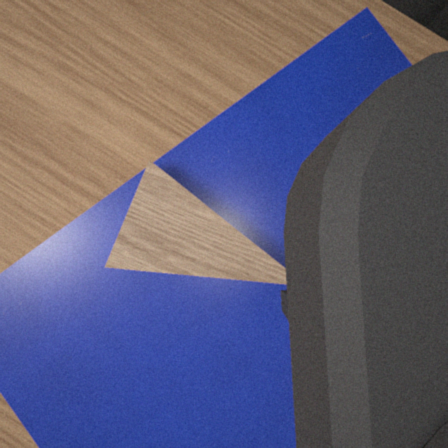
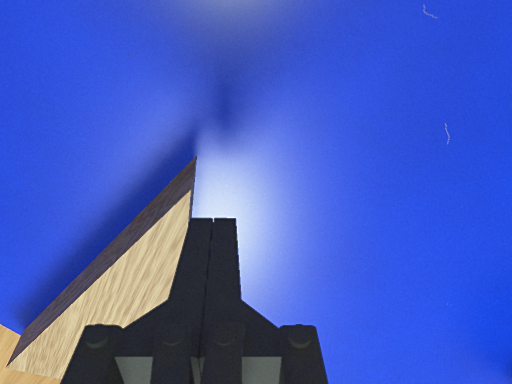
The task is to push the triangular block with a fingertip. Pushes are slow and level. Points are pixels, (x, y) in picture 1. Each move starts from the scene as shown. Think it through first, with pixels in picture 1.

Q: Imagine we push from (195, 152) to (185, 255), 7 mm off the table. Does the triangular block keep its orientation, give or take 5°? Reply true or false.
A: Center of mass: (188, 237)
Looking along the push, its line passes 1 mm right of the center of mass.
The fingertip meets that side 33° from head-on, so it slides along it, and the force ends up right of the center of mass.
That turns it counterclockwise.
Answer: false

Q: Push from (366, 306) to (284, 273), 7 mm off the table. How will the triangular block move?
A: Center of mass: (188, 237)
Looking along the push, its line passes 1 mm right of the center of mass.
That leaves almost no lever to turn it.
Answer: It slides along with almost no turn.

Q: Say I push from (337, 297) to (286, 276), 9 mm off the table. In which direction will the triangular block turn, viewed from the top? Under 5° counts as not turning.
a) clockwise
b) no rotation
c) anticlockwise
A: Center of mass: (188, 237)
The line of the push goes through the center of mass.
That leaves almost no lever to turn it.
Answer: b
